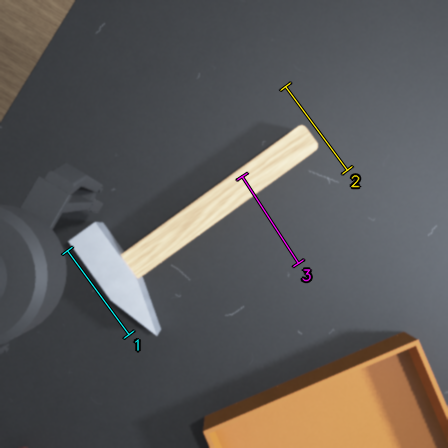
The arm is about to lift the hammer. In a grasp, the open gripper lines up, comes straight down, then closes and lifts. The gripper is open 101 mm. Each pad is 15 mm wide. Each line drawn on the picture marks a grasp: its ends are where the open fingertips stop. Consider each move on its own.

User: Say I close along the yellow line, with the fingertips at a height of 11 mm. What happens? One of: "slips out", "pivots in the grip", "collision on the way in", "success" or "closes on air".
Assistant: closes on air

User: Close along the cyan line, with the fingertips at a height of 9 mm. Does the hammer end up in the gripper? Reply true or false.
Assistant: false
